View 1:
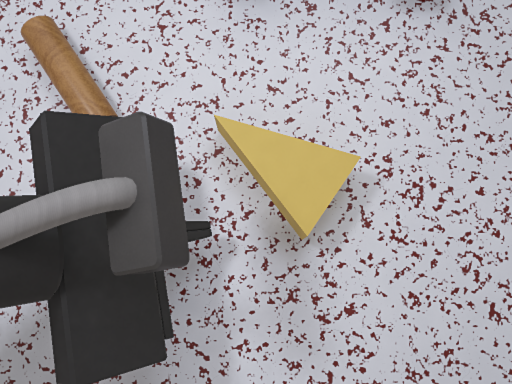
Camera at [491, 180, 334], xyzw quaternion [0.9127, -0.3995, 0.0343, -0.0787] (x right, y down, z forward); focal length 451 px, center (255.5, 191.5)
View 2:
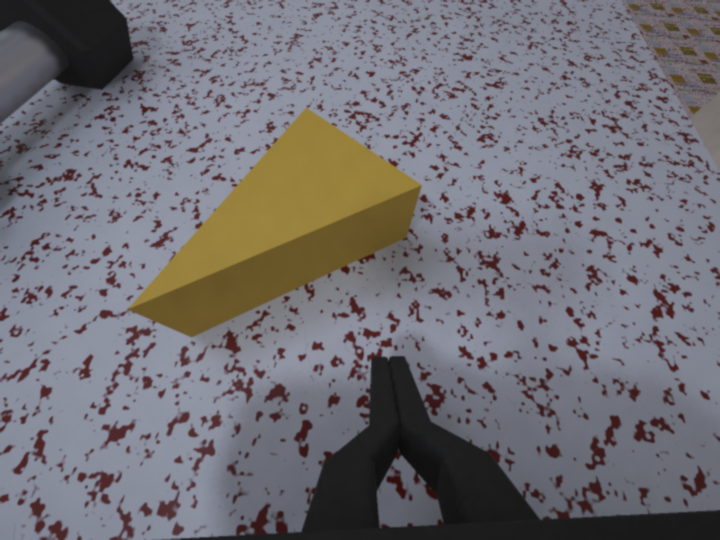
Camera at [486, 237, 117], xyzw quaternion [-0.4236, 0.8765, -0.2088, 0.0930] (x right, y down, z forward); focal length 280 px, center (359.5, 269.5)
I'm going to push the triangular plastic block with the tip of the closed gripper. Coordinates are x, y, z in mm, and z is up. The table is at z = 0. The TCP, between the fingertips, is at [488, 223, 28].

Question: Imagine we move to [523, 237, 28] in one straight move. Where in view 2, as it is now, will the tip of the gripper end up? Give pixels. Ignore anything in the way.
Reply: [285, 310]

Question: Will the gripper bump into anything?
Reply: No.

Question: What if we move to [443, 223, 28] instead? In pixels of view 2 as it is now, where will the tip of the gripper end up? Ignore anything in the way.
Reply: [507, 522]

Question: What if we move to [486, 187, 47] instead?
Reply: [498, 283]

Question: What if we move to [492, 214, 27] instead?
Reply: [401, 342]

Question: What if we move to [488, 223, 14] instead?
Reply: [383, 376]

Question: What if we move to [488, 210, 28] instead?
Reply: [418, 344]
